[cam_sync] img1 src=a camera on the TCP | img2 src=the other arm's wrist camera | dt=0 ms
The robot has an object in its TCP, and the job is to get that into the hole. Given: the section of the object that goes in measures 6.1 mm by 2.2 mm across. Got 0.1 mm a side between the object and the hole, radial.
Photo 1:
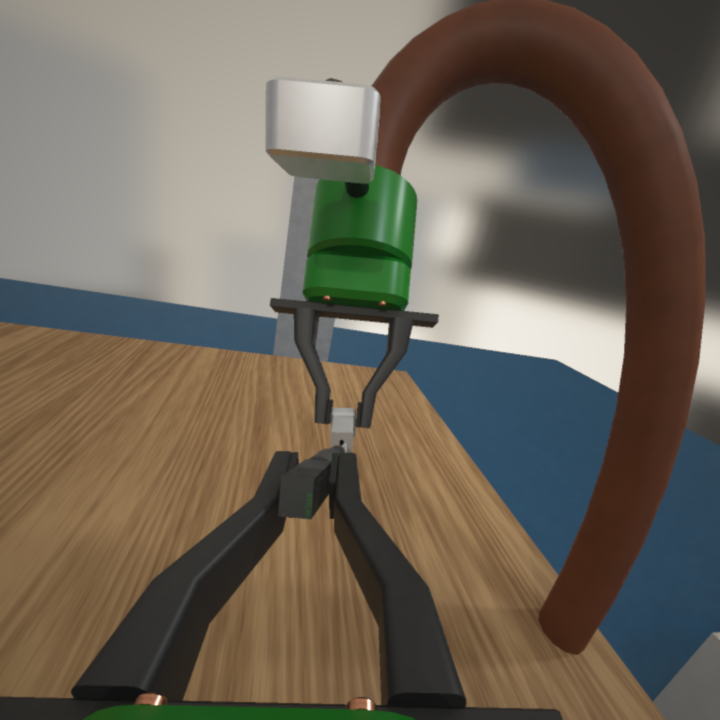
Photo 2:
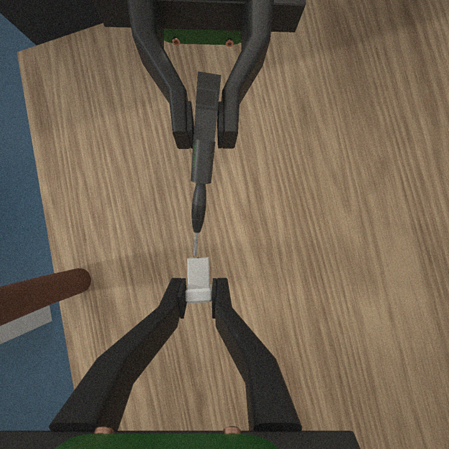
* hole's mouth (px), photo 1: [341, 444]
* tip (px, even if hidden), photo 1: [345, 448]
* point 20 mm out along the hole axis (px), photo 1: [339, 467]
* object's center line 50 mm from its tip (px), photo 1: [327, 465]
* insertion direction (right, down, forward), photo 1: [0.01, -0.41, 0.91]
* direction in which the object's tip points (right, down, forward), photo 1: [0.12, 0.09, 0.99]
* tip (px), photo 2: [195, 254]
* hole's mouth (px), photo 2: [198, 257]
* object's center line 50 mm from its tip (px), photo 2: [201, 176]
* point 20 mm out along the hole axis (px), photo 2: [197, 226]
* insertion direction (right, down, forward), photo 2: [0.04, 0.99, -0.10]
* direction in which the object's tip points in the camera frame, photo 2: [-0.12, 0.92, 0.38]
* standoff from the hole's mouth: 2.2 mm
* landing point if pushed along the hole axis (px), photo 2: [195, 257]
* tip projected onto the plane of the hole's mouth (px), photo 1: [345, 445]
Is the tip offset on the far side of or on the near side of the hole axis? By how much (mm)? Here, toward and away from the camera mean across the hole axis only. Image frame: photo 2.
far side, 1.0 mm
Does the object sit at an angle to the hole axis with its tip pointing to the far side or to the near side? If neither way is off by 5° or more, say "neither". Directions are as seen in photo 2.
far side
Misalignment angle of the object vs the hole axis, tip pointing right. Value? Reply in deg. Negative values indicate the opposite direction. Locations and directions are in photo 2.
-6
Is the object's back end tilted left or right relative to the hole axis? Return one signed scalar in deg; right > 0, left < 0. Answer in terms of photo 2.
6
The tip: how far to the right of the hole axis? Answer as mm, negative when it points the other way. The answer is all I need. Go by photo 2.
-2.3
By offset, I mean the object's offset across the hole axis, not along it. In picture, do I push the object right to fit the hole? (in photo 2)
Yes
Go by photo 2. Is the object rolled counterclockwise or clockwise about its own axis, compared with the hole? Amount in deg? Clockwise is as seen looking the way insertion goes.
Hard to tell from this view: probably between 5° clockwise and 23° counterclockwise. I'd look again from closer, or from another side.
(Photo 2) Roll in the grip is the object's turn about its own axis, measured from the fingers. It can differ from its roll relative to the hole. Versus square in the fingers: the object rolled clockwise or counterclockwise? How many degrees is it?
Can't tell exactly from this view: somewhere between 23° clockwise and 5° counterclockwise. I'd look again from closer, or from another side.
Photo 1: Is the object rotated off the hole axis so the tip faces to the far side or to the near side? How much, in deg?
far side, 29°
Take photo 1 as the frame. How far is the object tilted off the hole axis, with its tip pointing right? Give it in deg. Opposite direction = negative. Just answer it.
9
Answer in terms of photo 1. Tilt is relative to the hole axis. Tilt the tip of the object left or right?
Left
